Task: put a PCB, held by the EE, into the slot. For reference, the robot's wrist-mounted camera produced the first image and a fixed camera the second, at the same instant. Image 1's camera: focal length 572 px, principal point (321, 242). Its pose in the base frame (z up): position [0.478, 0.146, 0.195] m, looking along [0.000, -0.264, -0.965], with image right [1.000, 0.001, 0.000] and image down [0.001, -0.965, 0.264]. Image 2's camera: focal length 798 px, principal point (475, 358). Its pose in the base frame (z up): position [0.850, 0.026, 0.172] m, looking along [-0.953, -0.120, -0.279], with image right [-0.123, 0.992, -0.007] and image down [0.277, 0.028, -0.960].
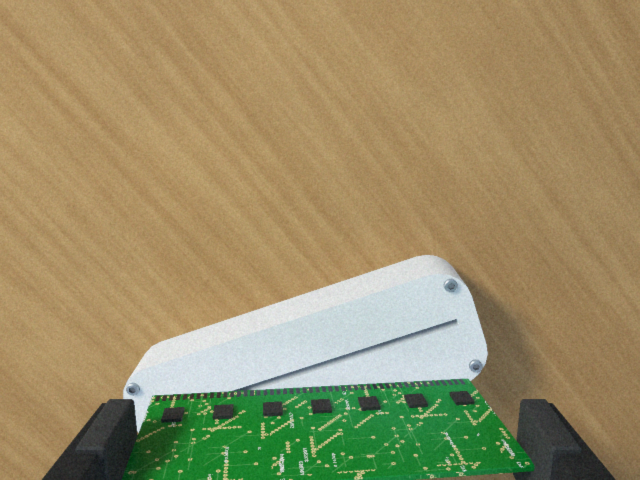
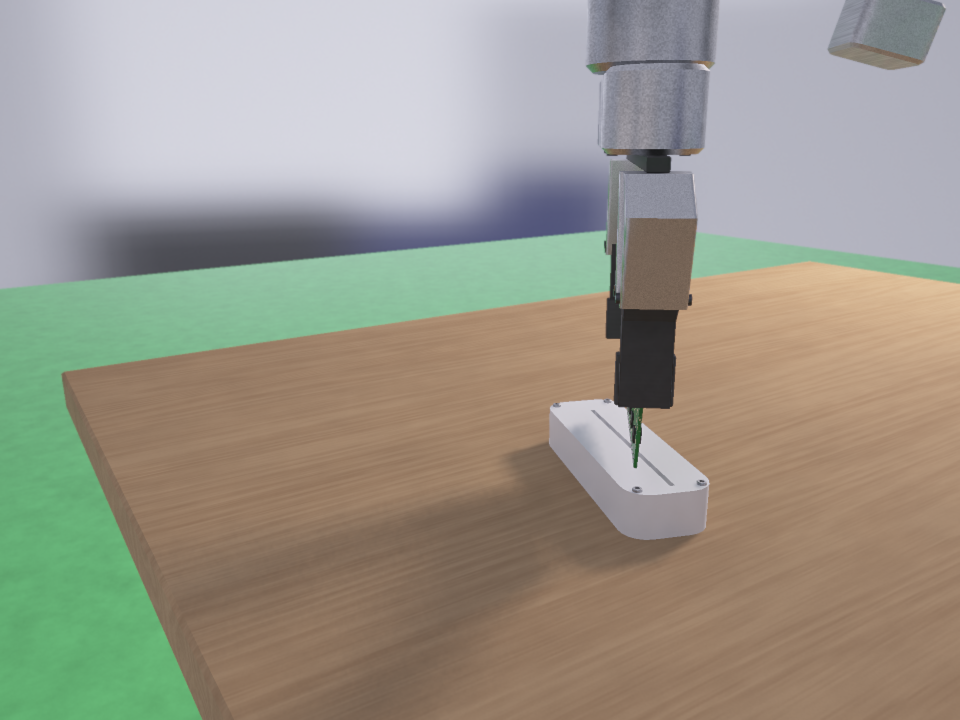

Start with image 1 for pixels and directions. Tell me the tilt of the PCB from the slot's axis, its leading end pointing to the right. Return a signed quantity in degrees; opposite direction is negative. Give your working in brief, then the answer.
Leading end at (314, 388)
30 mm back along its center line: (325, 443)
If it were straight, that would be at (313, 447)
The difference has a component of 12.5 px to the right
At about 3.82 px/mm, that's 12.5 / 3.82 = 3.3 mm
Its back end leans asin(3.3 / 30) = 6° that way, so its leading end points to the left
Answer: -6

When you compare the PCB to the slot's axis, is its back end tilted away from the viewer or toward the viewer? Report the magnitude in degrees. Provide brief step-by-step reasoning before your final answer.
If it were straight, the PCB would be seen about 30° from end-on
It's seen about 28° from end-on
Its back end leans 30 - 28 = 2° toward the viewer, so its leading end points away from the viewer
Answer: 2° toward

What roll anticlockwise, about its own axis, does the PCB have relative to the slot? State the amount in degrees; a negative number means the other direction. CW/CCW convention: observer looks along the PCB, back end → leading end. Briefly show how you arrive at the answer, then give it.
Across its leading end, its midline runs from (161, 396) to (459, 380)
Matched to the slot, that would run from (173, 442) to (454, 335)
So it's rolled about 19° clockwise
Answer: -19
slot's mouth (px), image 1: (314, 367)
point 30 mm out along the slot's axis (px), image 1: (313, 417)
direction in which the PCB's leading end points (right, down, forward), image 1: [-0.11, -0.23, 0.97]
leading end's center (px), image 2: (629, 417)
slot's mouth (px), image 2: (627, 443)
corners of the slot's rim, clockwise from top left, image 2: (591, 411), (595, 411), (673, 483), (668, 484)
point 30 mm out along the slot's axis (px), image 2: (630, 385)
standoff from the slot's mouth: 13.8 mm
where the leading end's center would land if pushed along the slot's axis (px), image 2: (627, 443)
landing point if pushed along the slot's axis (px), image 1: (315, 367)
